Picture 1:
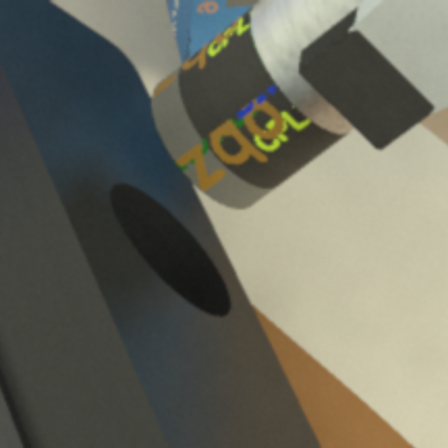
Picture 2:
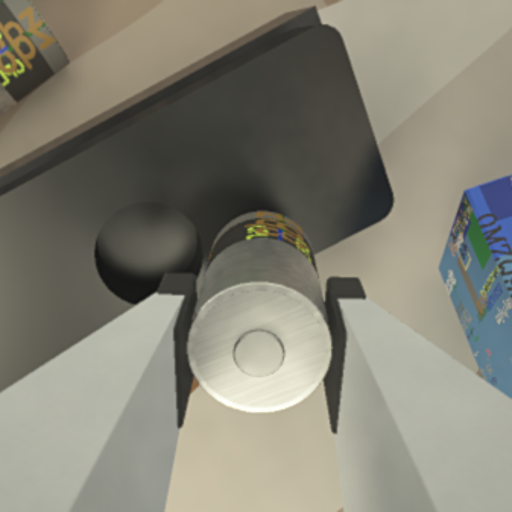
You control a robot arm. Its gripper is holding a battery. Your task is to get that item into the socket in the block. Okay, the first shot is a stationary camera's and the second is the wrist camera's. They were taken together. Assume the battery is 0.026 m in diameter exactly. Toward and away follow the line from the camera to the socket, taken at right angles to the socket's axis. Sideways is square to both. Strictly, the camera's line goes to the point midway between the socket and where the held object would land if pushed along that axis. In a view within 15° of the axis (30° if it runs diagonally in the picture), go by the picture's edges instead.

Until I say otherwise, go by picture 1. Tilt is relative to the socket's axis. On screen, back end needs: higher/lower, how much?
Higher, 4°
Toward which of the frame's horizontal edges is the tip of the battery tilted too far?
Toward the top edge
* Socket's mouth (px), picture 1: (171, 249)
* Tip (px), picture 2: (261, 262)
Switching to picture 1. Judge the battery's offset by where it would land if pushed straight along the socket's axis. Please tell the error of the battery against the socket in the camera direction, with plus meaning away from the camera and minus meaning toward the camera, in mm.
+26.2 mm
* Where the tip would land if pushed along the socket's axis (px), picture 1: (169, 177)
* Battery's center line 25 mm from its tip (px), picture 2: (260, 299)
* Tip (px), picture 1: (204, 145)
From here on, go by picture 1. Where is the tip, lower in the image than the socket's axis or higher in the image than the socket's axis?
Higher
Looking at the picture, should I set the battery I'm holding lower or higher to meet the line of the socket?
lower
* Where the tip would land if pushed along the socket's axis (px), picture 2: (255, 253)
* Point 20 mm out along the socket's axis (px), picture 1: (261, 168)
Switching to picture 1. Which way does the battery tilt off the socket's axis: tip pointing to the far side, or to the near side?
Far side
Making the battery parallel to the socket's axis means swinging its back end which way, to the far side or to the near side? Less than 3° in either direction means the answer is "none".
Far side
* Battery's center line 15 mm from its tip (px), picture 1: (269, 95)
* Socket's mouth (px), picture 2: (149, 256)
